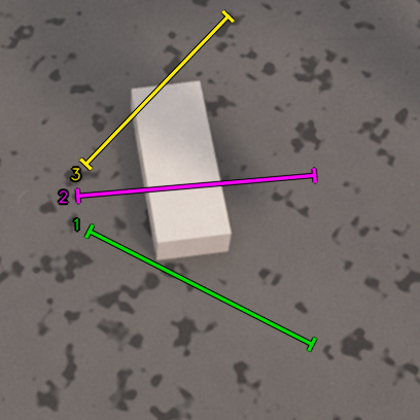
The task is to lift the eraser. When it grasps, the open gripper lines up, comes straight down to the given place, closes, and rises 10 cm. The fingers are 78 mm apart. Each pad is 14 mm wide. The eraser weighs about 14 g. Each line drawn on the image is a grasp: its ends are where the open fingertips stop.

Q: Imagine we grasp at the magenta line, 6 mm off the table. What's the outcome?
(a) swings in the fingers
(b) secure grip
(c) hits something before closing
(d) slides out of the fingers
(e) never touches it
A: b
